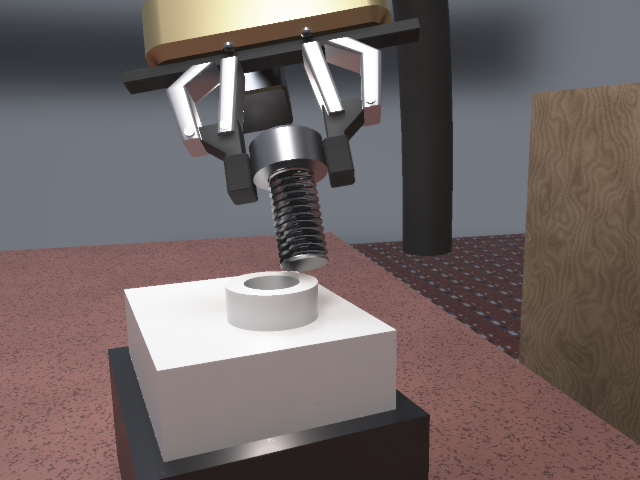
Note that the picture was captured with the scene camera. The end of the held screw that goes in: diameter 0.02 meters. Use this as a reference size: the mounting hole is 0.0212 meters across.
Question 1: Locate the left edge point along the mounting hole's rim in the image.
[243, 283]
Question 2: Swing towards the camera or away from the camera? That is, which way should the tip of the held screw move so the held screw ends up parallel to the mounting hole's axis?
away
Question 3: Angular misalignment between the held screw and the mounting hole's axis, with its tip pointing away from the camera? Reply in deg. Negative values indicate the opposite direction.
-29
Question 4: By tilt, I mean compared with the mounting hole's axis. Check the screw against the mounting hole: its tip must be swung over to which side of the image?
Left
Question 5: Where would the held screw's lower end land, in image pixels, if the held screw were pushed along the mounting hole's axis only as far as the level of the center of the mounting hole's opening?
[305, 276]
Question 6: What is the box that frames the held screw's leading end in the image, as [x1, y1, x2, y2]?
[282, 257, 327, 271]
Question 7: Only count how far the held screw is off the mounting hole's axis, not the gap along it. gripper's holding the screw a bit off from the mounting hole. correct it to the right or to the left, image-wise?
to the left
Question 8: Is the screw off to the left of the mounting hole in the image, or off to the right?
It's off to the right.
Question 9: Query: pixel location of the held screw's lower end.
[305, 264]
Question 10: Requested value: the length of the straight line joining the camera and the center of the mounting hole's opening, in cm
22.7 cm
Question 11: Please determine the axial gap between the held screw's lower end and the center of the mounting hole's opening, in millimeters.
5 mm
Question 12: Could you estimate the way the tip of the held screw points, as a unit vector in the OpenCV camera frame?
[0.16, 0.94, -0.31]
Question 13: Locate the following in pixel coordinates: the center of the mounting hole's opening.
[271, 282]
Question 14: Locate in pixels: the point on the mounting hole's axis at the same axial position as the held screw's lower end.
[271, 270]
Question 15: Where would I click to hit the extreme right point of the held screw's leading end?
[327, 261]
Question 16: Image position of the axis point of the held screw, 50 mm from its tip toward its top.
[286, 150]
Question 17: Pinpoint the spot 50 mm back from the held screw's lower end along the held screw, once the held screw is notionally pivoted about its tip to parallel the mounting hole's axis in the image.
[302, 135]
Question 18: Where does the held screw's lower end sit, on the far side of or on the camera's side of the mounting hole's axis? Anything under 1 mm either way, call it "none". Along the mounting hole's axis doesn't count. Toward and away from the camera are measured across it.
far side
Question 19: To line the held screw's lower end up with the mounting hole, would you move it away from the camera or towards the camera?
towards
